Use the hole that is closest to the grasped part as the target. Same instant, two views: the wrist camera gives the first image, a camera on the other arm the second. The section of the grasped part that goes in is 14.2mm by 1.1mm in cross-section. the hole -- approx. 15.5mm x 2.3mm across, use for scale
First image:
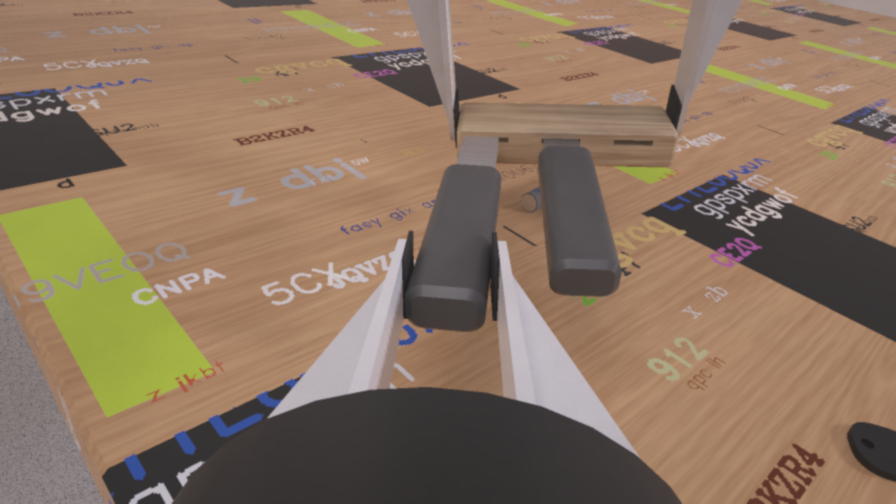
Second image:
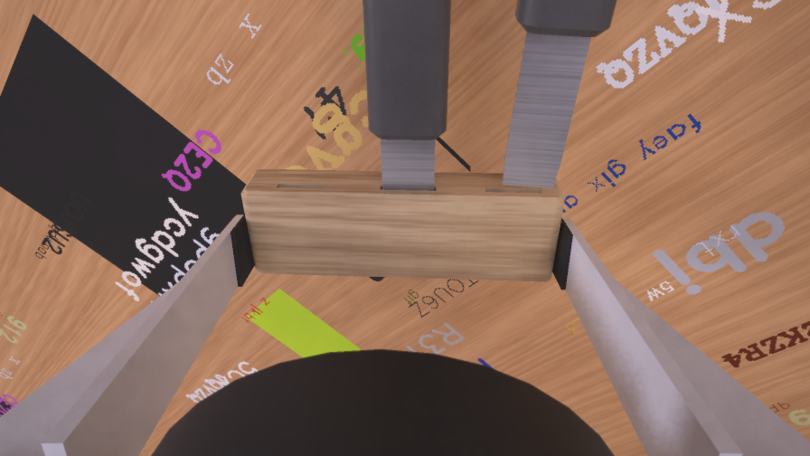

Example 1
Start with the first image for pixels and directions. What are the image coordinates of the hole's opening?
(489, 139)
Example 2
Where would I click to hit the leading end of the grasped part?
(481, 137)
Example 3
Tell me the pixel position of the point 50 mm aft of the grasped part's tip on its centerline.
(470, 192)
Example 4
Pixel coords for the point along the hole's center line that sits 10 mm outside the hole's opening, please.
(488, 150)
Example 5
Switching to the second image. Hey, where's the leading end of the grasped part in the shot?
(527, 185)
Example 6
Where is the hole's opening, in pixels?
(513, 190)
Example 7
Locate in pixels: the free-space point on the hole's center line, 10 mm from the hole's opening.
(517, 156)
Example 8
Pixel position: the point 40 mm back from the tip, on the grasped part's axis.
(558, 32)
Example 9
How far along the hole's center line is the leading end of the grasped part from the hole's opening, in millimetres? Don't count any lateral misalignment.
2.7 mm
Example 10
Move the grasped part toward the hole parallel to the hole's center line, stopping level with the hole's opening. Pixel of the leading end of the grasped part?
(526, 194)
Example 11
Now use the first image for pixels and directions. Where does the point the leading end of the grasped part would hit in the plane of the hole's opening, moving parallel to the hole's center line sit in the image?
(482, 134)
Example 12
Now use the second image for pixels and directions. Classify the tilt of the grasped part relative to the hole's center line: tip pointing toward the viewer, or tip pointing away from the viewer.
Away
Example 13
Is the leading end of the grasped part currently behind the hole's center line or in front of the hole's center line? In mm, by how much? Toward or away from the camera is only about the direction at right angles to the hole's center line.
In front, 1.8 mm
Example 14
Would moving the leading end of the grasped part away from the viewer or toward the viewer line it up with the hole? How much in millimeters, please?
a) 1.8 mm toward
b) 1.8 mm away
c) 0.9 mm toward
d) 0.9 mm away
b
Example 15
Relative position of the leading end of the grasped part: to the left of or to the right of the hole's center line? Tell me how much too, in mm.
Right, 3.4 mm
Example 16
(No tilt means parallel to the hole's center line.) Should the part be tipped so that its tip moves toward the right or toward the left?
Its tip should move toward the right.
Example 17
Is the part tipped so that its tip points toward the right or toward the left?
Its tip points toward the left.
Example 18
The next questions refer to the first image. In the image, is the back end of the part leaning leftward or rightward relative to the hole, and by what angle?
Leftward, 3°
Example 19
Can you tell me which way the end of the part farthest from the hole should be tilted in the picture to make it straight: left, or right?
Right
